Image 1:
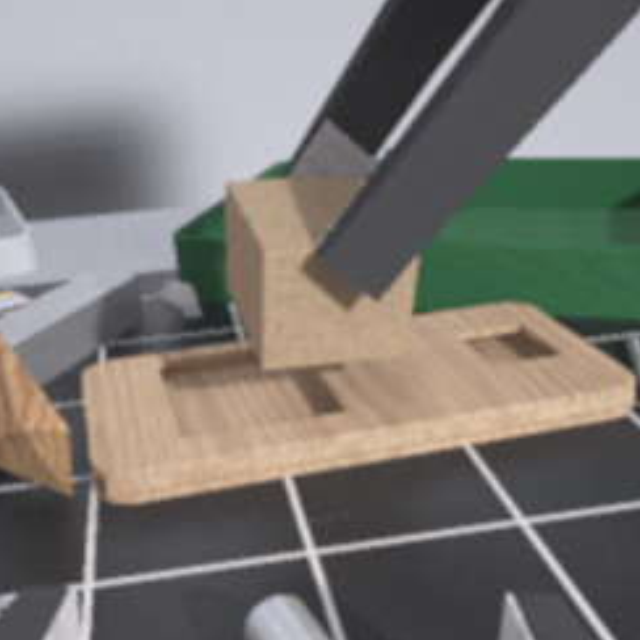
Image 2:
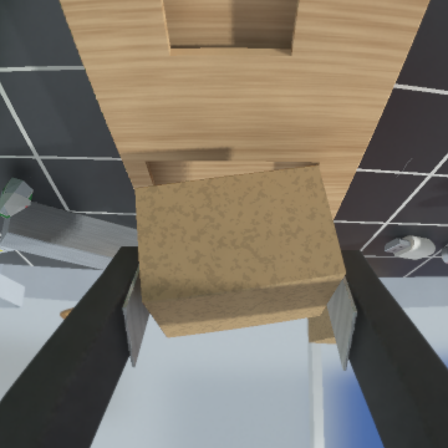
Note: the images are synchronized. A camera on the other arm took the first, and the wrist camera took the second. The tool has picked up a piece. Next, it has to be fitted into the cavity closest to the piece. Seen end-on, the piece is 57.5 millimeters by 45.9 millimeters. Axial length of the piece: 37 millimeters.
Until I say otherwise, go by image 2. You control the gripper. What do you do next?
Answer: Swing the piece's tail end 9° left and 4° away from the camera, pivoting on its leading end. Shift the piece 24.8 mm away from the camera. Then guide it straight in.
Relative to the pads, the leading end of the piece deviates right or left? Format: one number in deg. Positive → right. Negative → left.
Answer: -9
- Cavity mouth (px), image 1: (244, 385)
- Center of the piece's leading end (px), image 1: (311, 321)
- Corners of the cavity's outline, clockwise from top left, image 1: (156, 362), (297, 341), (347, 411), (179, 439)
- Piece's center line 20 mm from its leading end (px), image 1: (314, 263)
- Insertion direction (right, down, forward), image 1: [0.06, 0.84, 0.54]
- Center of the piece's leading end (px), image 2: (228, 209)
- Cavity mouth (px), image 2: (232, 193)
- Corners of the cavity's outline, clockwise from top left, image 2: (144, 161), (320, 162), (302, 218), (164, 217)
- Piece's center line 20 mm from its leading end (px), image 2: (237, 262)
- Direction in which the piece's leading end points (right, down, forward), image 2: [-0.15, -0.88, 0.45]
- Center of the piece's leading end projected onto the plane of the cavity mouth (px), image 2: (229, 163)
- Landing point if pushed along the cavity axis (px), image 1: (314, 372)
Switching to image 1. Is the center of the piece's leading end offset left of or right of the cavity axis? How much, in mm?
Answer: 24.1 mm right
